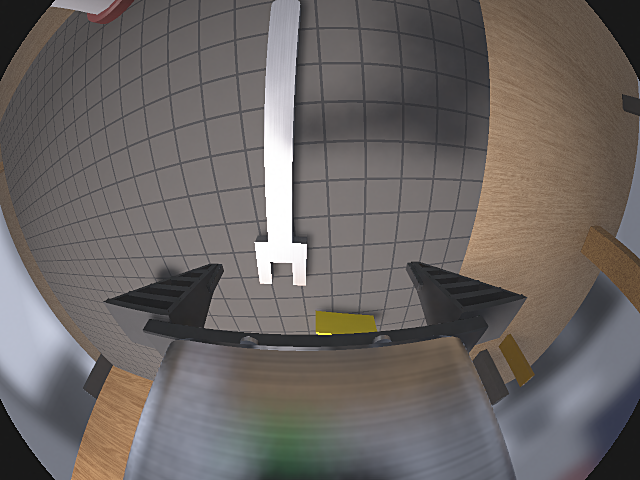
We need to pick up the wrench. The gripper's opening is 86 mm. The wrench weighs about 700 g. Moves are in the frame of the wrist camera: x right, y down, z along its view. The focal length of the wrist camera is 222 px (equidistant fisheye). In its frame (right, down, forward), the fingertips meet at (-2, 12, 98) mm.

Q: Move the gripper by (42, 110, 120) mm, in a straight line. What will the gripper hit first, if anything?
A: Nothing
